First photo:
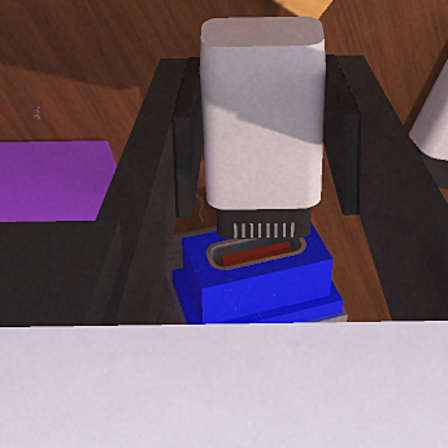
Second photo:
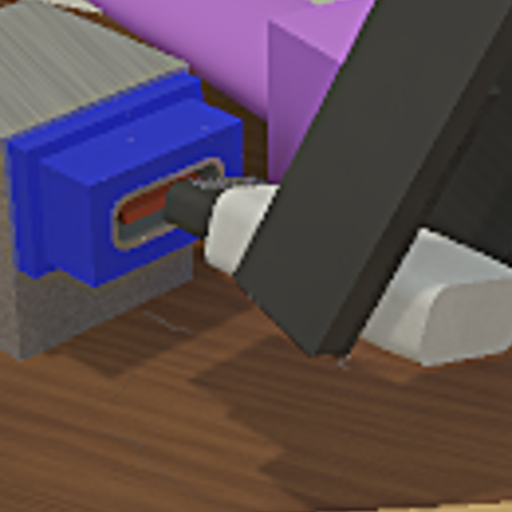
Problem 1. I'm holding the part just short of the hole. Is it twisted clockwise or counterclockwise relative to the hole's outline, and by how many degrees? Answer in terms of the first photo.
Clockwise, 17.9 degrees.
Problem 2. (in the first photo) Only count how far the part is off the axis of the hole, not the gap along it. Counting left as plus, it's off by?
-1.3 mm
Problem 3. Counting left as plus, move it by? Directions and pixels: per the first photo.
1.3 mm
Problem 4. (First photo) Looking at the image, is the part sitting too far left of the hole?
No
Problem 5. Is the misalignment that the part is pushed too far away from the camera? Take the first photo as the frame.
No
